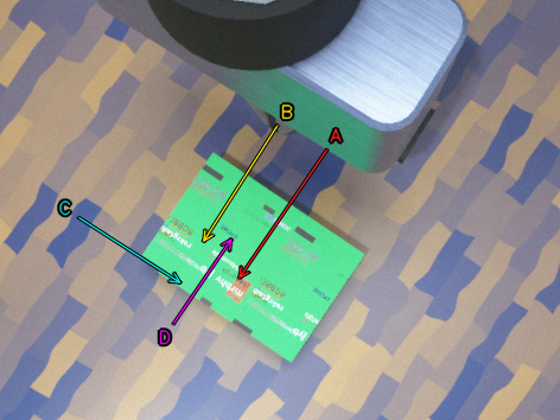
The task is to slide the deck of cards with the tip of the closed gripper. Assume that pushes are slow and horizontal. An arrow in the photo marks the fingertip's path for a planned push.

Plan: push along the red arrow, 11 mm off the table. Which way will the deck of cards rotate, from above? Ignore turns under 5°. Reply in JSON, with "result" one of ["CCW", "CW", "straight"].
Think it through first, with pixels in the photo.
The push goes from (326, 149) to (239, 277).
In the photo, it goes mostly down.
The center of mass is at (253, 259).
The push's line passes through the center of mass.
Pushing down, through the center of mass, slides it with almost no turn.
Answer: {"result": "straight"}
